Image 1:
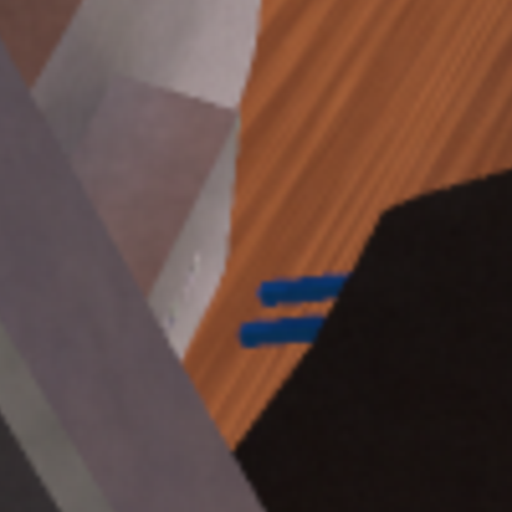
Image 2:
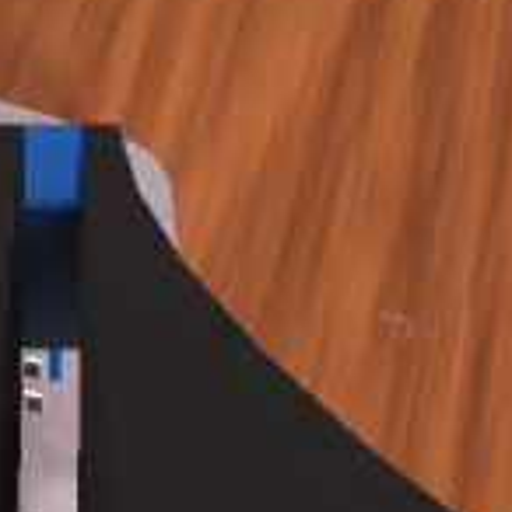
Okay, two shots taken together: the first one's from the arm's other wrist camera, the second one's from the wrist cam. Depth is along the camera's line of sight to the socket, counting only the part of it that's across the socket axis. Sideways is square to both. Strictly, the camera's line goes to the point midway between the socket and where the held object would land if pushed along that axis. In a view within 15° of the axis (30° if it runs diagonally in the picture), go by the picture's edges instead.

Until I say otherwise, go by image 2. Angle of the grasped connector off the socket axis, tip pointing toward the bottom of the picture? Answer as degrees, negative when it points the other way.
24

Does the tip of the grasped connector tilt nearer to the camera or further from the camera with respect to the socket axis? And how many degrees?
Further, 19°

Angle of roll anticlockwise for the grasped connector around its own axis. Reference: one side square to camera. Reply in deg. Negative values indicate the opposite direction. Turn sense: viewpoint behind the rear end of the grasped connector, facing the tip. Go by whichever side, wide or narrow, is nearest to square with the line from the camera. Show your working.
Across its tip, its midline runs from (50, 360) to (62, 360)
Square to the camera, that would run from (50, 360) to (62, 359)
So it's rolled about 2° clockwise
Final answer: -2
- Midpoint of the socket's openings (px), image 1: (181, 296)
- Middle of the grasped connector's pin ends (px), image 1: (253, 314)
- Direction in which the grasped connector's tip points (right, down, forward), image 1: [-0.91, 0.11, 0.40]
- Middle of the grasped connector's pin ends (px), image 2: (56, 360)
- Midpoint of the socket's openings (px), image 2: (34, 385)
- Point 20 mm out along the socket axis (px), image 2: (199, 223)
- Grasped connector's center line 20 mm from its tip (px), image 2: (51, 165)
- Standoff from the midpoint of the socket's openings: 3.1 mm
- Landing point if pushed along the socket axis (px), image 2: (32, 383)
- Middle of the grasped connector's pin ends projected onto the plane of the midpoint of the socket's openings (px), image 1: (182, 292)
